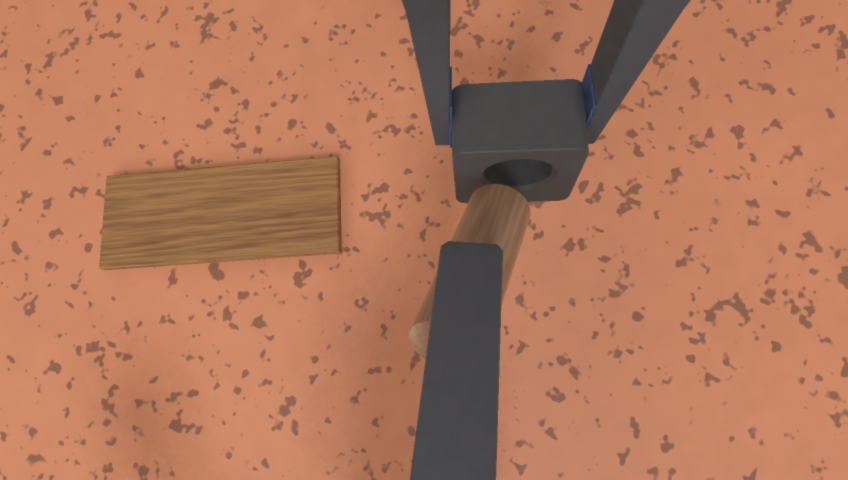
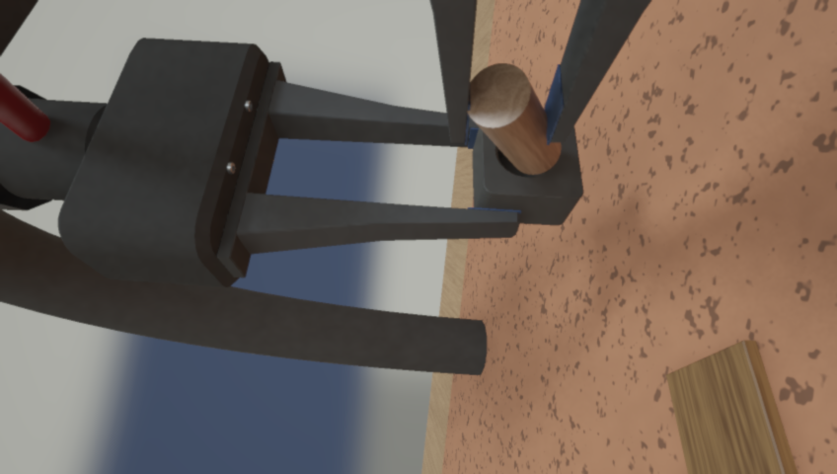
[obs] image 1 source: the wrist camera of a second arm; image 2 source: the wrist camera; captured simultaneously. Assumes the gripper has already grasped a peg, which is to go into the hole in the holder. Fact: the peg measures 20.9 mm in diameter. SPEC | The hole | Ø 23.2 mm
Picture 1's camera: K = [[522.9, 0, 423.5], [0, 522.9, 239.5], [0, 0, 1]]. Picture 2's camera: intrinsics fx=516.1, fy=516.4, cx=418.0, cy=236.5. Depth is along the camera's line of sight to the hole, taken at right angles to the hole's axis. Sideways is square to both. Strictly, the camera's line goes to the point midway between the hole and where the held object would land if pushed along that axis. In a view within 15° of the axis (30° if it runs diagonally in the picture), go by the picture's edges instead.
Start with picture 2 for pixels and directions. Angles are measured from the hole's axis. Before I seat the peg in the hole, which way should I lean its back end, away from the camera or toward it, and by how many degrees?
Away from the camera, by 28 degrees.

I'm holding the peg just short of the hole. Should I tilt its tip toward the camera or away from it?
Toward the camera.

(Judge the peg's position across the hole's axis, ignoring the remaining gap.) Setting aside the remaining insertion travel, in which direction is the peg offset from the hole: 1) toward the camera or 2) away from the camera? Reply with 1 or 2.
1

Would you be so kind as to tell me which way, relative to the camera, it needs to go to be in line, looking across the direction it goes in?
Away from the camera

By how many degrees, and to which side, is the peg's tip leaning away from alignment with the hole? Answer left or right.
18 degrees, right

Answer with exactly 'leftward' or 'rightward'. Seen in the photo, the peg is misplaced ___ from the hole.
rightward
